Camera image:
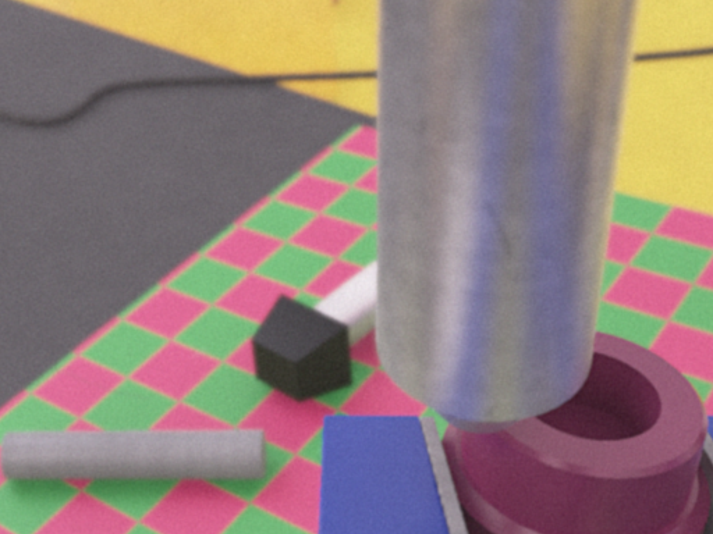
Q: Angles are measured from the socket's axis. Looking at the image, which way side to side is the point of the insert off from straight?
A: Right
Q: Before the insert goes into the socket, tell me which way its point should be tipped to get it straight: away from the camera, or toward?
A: Toward
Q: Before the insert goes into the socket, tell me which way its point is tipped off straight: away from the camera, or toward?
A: Away
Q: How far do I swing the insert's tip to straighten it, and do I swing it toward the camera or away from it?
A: 5.8°, toward the camera
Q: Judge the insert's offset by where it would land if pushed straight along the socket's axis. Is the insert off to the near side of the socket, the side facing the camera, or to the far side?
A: near
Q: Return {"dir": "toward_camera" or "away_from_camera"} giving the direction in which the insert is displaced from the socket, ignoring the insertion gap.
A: {"dir": "toward_camera"}
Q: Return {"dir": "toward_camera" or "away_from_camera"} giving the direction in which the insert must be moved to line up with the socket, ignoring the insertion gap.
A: {"dir": "away_from_camera"}
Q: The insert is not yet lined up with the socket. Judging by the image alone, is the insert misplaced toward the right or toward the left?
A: Toward the left
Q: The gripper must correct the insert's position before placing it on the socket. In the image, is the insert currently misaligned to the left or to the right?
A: To the left
